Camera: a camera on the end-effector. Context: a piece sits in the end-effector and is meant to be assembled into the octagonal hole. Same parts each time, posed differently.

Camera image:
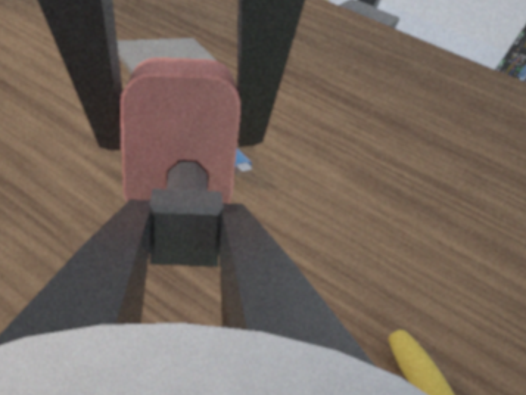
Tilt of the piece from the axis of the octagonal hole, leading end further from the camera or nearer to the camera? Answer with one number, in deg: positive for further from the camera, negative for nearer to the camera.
0.0
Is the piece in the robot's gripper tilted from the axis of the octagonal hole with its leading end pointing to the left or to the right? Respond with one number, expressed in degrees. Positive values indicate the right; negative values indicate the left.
0.0
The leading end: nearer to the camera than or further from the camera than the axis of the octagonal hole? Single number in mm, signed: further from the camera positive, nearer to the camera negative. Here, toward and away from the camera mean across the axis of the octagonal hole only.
0.0
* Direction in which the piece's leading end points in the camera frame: [0.03, -0.48, 0.88]

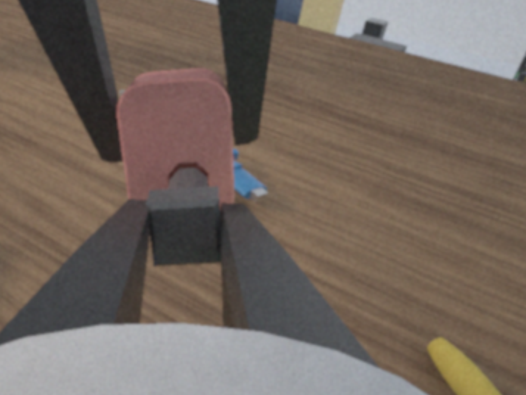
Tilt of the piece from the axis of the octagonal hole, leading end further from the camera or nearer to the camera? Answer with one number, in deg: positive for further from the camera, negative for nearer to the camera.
-0.1
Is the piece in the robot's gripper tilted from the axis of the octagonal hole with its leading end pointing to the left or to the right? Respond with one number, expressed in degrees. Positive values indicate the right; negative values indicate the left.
0.4
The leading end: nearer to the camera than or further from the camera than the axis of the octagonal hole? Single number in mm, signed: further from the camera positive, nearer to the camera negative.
-0.1
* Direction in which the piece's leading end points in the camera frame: [0.04, -0.39, 0.92]

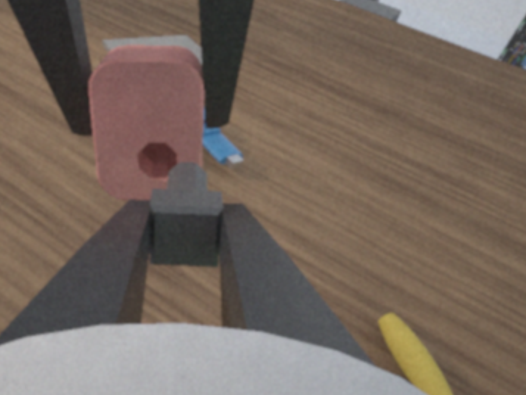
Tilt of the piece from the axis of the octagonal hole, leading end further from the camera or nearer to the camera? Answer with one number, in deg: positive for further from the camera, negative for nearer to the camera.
0.0
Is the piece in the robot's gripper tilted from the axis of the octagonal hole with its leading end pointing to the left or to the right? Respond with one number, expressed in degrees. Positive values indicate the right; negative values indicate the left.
0.0
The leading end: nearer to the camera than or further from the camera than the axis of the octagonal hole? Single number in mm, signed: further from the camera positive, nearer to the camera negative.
1.1
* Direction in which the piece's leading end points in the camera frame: [0.03, -0.48, 0.88]

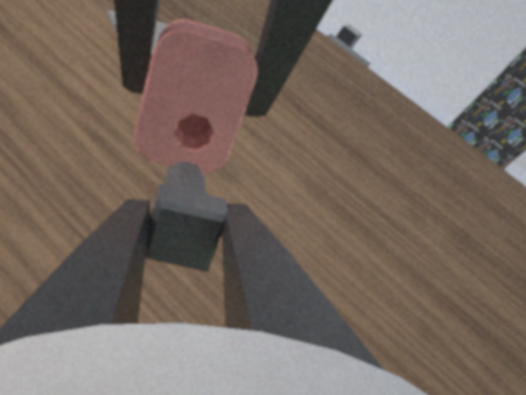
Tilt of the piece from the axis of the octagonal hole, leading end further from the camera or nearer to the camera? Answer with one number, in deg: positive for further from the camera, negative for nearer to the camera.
-0.3
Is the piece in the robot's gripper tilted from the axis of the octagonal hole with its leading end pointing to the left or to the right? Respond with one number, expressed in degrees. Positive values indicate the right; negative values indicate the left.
-1.2
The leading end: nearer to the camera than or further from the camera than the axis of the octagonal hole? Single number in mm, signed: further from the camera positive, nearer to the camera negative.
4.9
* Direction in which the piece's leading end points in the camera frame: [0.01, -0.49, 0.87]

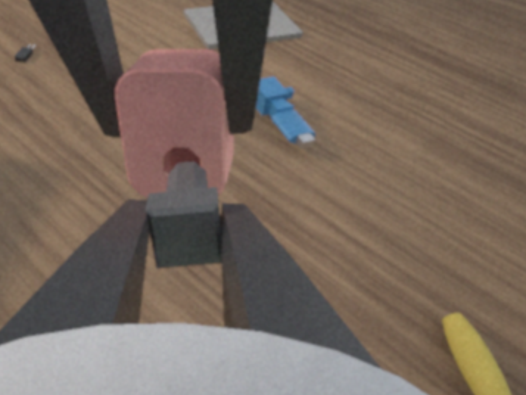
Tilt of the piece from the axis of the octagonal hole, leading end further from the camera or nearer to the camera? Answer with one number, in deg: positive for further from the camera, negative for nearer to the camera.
8.7
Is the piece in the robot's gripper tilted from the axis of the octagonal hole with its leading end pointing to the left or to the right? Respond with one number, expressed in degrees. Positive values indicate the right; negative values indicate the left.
-8.4
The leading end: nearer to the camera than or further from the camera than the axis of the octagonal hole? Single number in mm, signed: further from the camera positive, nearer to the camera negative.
-2.3
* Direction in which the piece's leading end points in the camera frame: [0.03, -0.48, 0.88]

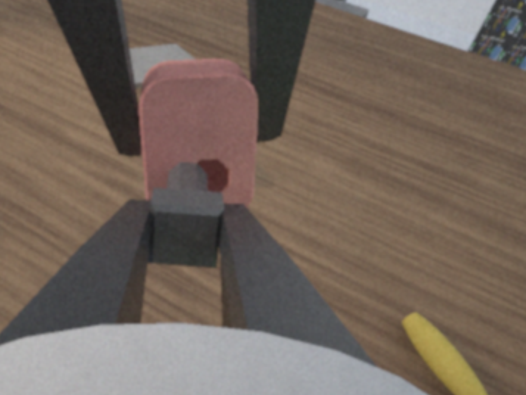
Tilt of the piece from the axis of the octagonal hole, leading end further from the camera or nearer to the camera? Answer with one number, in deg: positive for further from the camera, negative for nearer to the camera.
-0.2
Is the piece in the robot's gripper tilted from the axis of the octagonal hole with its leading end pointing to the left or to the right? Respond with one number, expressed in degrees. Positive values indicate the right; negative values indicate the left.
3.7
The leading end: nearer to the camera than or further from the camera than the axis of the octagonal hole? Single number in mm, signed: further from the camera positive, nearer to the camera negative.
-0.9
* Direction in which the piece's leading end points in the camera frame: [0.03, -0.48, 0.88]
